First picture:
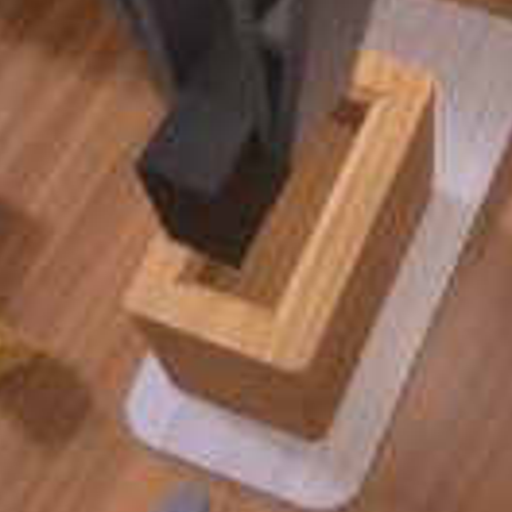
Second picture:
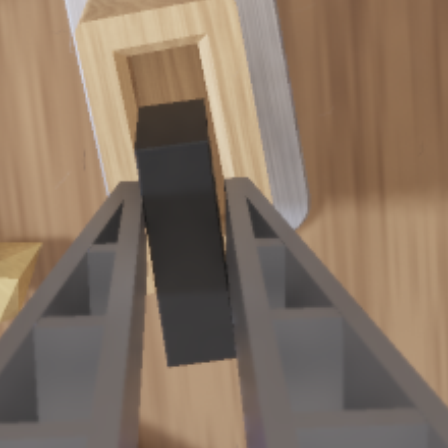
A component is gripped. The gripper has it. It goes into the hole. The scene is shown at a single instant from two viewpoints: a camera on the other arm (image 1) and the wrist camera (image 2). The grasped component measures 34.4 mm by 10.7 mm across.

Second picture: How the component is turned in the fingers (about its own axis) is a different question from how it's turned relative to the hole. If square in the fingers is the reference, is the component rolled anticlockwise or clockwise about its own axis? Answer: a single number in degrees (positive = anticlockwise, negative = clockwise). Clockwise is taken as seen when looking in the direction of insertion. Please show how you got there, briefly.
Across its leading end, its midline runs from [153, 205] to [218, 196]
Square in the fingers, that would run from [153, 202] to [218, 200]
So it's rolled about 6° anticlockwise
Answer: 6
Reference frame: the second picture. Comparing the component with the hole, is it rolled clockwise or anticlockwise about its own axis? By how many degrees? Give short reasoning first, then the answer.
Across its leading end, its midline runs from [153, 205] to [218, 196]
Matched to the hole, that would run from [154, 207] to [217, 195]
So it's rolled about 3° clockwise
Answer: clockwise, 3 deg
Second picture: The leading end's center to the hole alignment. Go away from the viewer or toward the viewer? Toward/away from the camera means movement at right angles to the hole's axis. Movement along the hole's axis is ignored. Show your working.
The second picture: leading end at [185, 201], hole at [181, 150]
The first picture: leading end at [262, 150], hole at [283, 186]
Let g be the gap along the axis, d the offset away from the second picture's camera, and s the offset to the right in the second picture
s ≈ 0.5 mm
In the second picture it looks 8.4 mm out along the axis: 0.32 g + 0.95 d = 8.4
In the first picture it looks 5.4 mm out along the axis: 0.45 g - 0.64 d - 0.62 s = 5.4
Solving: g = 17.1 mm, d = 3.1 mm
Answer: toward
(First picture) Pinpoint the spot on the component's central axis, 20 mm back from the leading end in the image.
[243, 73]
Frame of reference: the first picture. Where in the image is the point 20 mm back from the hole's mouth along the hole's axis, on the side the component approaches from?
[269, 120]
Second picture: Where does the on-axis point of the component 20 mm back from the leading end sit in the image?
[187, 251]
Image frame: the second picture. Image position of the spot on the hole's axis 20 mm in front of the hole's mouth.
[182, 190]
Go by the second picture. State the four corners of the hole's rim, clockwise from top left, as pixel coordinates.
[125, 59], [198, 45], [235, 237], [165, 250]
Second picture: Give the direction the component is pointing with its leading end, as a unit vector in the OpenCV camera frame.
[-0.03, -0.21, 0.98]
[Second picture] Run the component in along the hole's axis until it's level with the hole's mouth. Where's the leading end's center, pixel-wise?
[184, 166]
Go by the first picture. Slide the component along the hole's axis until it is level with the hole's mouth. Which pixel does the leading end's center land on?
[275, 203]
